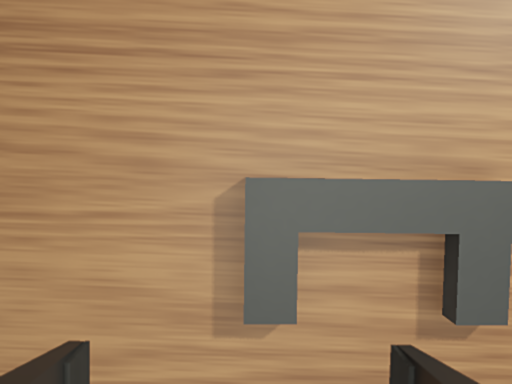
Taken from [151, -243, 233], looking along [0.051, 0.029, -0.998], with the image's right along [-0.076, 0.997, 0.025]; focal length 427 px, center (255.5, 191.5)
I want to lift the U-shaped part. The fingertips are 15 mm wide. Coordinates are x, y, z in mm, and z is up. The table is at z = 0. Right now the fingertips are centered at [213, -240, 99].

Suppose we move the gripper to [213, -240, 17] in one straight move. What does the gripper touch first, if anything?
Nothing
